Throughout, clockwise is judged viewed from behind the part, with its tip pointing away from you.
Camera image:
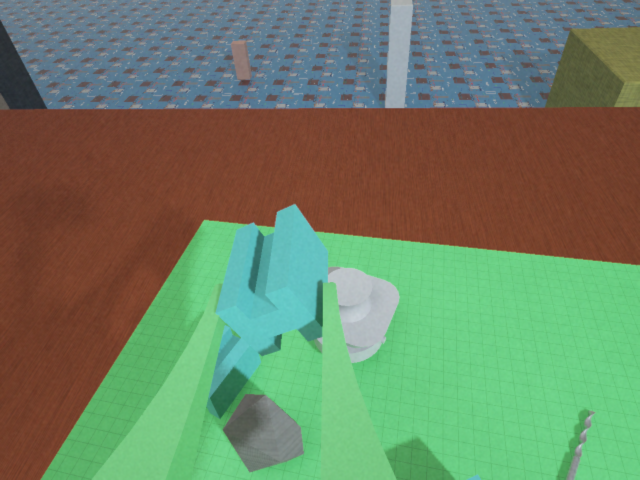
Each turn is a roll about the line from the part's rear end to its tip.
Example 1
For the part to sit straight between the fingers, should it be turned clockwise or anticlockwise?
Clockwise

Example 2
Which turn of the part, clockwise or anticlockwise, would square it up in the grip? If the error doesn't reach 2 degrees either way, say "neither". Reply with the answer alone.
Clockwise
